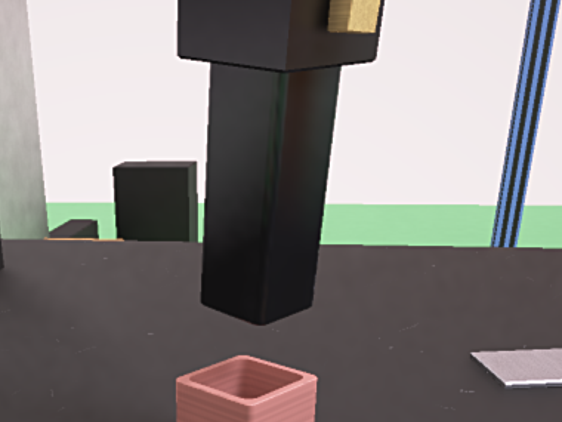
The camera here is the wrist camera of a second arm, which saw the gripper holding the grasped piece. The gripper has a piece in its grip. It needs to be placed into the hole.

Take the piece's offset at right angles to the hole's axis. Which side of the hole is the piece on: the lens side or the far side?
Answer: the far side
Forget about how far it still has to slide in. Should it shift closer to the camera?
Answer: Yes
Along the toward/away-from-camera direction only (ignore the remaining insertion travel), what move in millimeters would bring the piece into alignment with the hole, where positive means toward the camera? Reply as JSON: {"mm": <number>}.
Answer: {"mm": 6}
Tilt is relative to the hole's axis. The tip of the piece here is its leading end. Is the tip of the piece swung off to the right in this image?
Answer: No.
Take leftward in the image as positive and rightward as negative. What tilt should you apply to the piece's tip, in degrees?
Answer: -3°
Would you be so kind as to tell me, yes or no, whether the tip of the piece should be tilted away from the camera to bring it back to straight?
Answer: No
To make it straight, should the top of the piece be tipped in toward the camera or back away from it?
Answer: It should be tipped 5 degrees back away from the camera.
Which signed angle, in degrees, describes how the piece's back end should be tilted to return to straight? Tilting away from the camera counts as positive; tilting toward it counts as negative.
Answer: +5°
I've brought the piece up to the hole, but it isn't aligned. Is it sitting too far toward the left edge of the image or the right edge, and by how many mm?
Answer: The right edge, 3 mm
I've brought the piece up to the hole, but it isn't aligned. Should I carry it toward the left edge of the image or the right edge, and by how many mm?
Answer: The left edge, 3 mm
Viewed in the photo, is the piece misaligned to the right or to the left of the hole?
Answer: Right
